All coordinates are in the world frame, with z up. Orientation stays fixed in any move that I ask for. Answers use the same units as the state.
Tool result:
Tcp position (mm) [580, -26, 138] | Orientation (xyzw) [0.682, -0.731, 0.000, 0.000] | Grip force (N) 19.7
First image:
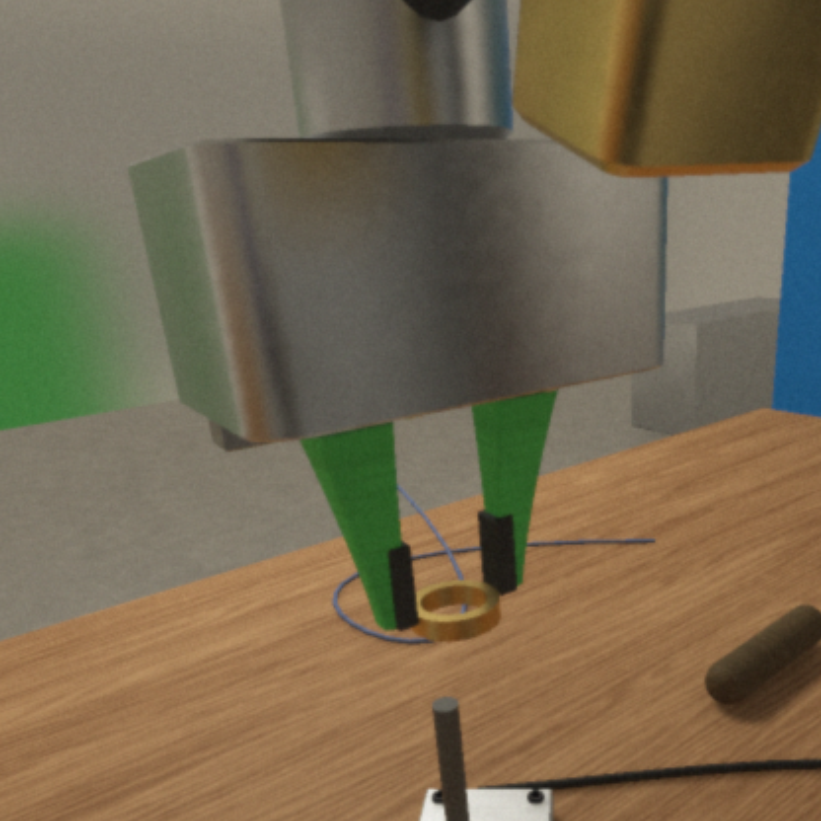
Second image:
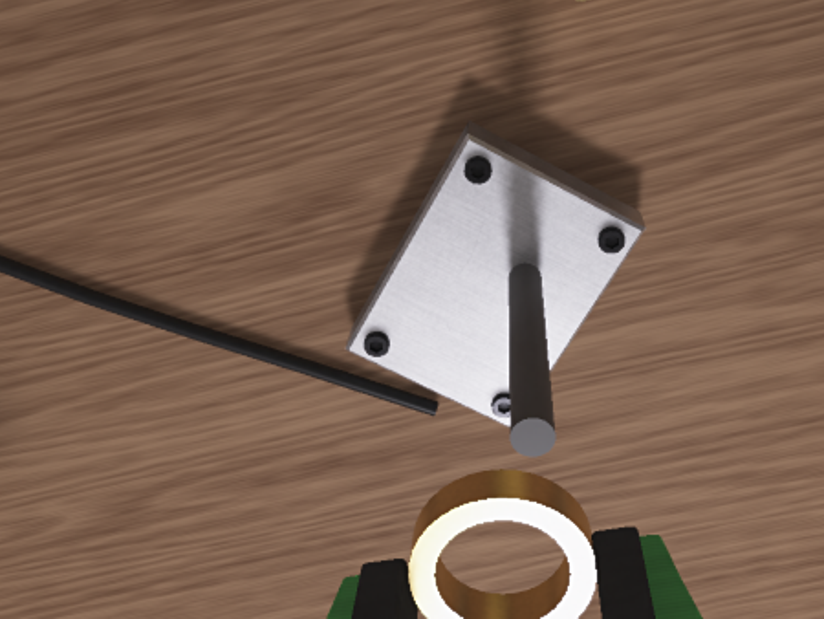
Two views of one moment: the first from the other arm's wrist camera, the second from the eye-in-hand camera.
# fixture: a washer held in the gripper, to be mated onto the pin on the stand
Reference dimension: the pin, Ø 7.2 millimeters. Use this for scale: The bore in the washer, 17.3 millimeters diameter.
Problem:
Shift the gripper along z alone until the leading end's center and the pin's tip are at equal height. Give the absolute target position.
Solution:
[580, -26, 113]

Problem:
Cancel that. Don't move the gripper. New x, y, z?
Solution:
[580, -26, 138]
